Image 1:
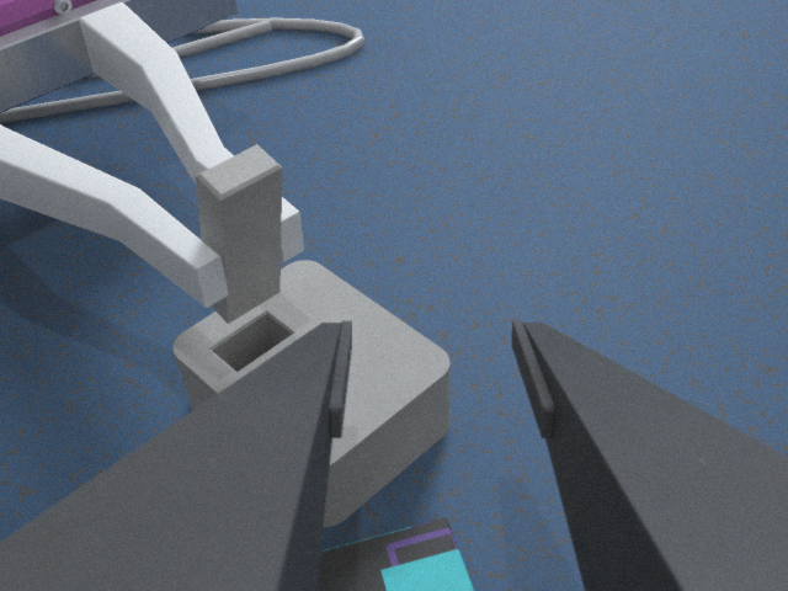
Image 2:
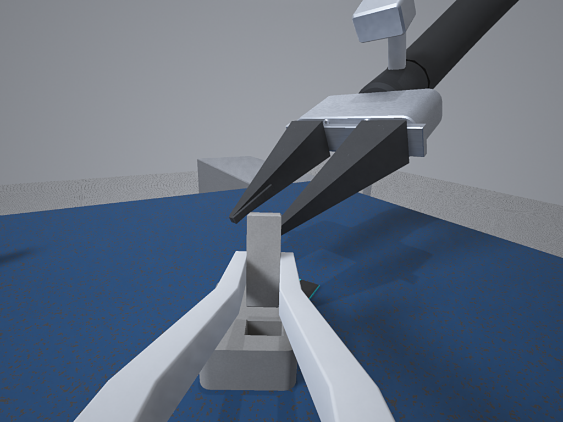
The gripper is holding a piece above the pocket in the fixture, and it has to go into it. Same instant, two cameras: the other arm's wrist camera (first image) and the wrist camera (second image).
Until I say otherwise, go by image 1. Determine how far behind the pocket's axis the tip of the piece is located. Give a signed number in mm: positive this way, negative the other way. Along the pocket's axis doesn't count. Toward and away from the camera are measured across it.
0.8
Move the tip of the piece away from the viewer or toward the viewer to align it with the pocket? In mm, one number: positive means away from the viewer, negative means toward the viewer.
-0.8
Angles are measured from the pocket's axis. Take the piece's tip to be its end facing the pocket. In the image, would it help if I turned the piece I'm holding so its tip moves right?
Yes
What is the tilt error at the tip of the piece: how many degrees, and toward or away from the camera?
11° away from the camera
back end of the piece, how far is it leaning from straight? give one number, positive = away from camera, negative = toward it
-11°
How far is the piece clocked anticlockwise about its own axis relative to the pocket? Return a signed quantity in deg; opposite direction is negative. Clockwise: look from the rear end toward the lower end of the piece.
-2
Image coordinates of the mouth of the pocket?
(251,340)
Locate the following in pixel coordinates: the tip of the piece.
(243,298)
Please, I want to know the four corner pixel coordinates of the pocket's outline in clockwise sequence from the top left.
(211,349), (266,312), (292,332), (236,370)
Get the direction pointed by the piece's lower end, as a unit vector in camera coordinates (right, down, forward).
[-0.11, 0.60, 0.79]
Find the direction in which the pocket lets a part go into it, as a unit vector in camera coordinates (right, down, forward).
[0.05, 0.72, 0.69]
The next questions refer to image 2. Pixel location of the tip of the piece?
(263,304)
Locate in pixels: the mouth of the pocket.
(264,327)
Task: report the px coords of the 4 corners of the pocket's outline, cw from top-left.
(247,319), (281,320), (282,334), (245,334)
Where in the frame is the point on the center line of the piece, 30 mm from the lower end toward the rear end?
(264,235)
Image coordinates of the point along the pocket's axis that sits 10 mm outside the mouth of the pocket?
(264,308)
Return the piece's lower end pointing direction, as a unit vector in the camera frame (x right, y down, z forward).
[-0.02, 0.99, 0.10]
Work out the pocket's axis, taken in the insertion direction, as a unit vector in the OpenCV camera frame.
[-0.03, 0.95, 0.32]
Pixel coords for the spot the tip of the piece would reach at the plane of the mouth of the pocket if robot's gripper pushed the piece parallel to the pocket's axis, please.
(262,327)
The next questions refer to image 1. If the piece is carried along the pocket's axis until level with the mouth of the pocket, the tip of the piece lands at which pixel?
(252,337)
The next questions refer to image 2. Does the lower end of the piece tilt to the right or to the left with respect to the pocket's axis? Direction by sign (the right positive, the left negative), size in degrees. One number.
0
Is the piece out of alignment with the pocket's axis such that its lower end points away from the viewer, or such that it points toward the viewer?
toward
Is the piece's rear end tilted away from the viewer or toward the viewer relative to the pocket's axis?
away
